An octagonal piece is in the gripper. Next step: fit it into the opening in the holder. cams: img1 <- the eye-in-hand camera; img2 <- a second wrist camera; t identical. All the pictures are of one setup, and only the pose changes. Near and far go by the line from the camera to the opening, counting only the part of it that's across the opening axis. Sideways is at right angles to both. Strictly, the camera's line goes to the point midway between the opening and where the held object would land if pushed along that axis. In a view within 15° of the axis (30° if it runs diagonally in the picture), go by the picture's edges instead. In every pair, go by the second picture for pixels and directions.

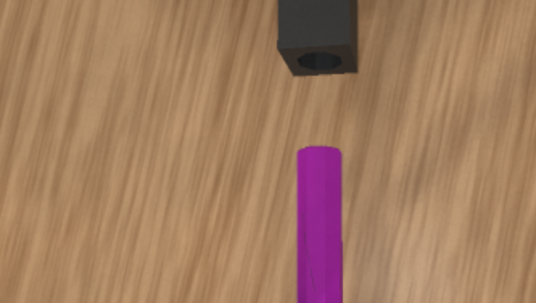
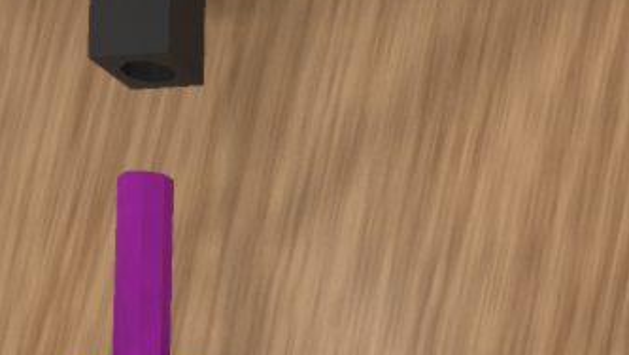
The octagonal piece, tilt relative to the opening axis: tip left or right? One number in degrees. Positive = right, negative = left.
0
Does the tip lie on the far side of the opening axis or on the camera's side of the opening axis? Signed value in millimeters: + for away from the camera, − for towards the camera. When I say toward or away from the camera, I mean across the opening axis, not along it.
0.0

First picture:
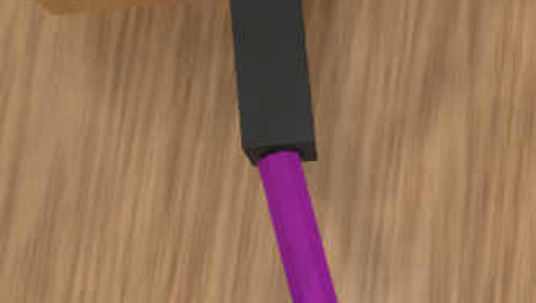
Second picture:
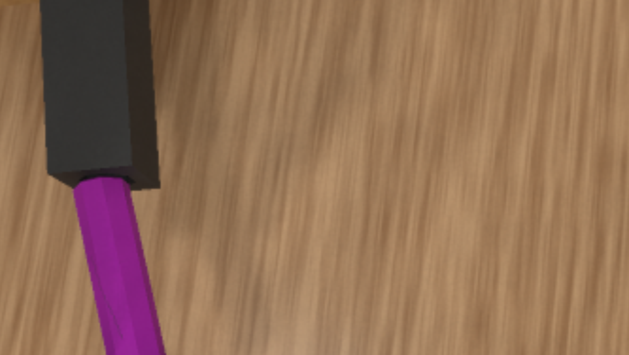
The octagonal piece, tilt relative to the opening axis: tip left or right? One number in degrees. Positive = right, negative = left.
-8
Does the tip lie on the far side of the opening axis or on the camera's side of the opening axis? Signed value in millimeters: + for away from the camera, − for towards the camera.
-0.8

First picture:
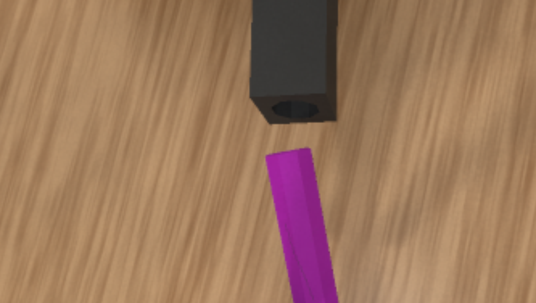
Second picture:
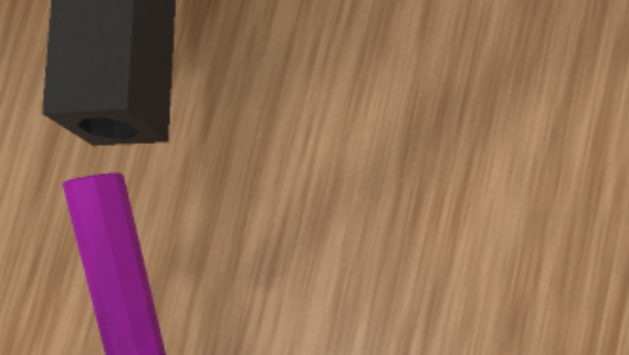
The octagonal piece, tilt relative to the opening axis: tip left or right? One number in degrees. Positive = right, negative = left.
-16
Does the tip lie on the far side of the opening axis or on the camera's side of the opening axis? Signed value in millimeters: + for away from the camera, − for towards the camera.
-1.8

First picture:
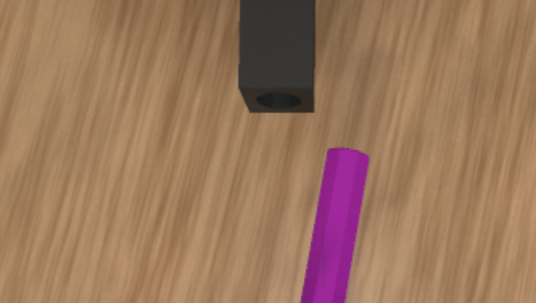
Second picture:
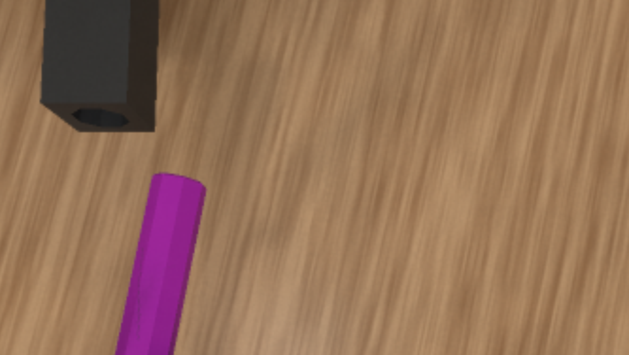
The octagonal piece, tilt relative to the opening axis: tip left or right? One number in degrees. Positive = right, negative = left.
9
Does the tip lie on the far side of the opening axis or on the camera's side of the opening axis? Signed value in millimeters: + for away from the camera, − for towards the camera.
-5.7
